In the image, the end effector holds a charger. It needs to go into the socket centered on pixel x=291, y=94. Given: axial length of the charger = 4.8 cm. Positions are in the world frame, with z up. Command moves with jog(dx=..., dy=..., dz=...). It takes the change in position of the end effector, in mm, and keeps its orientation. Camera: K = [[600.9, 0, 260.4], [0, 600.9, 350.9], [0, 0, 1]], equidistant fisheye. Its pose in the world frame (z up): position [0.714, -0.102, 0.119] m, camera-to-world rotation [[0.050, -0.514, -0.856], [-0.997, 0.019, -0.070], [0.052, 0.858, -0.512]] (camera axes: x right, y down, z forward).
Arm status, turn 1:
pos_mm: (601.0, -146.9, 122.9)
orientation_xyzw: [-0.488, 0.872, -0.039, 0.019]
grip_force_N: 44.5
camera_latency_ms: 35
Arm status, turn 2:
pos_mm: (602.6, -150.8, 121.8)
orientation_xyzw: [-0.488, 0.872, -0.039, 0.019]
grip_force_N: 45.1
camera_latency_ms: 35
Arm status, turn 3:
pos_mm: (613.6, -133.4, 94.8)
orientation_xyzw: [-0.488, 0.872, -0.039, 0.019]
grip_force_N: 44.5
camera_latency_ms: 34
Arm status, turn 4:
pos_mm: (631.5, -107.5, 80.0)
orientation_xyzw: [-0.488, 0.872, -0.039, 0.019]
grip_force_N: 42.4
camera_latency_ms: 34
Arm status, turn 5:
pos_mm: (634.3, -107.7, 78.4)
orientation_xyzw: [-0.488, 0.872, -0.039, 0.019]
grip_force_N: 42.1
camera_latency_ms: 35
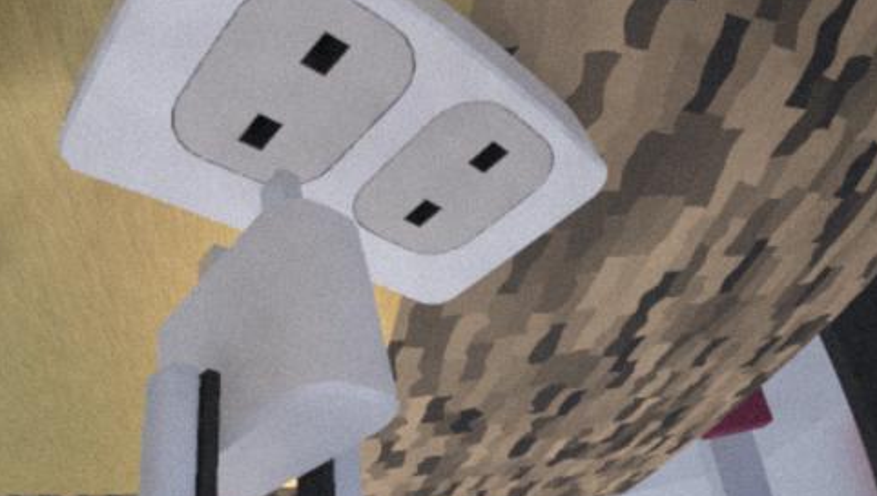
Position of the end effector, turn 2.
(602.6, -150.8, 121.8)
